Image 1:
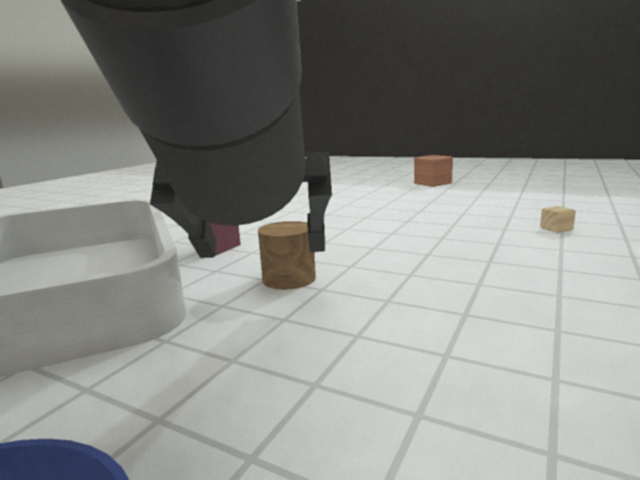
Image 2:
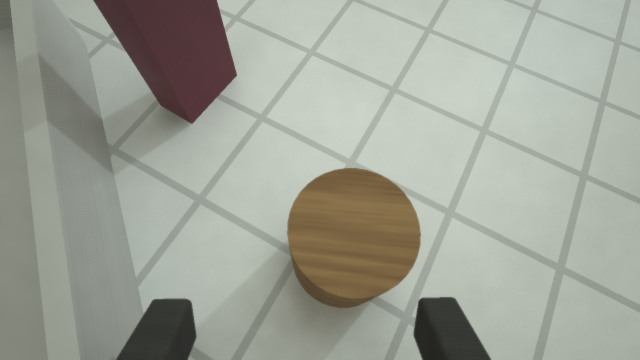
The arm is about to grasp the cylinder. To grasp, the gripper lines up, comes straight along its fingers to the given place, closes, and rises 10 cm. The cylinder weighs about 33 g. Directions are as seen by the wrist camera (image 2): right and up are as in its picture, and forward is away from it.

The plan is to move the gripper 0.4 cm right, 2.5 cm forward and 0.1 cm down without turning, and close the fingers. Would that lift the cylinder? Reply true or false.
false
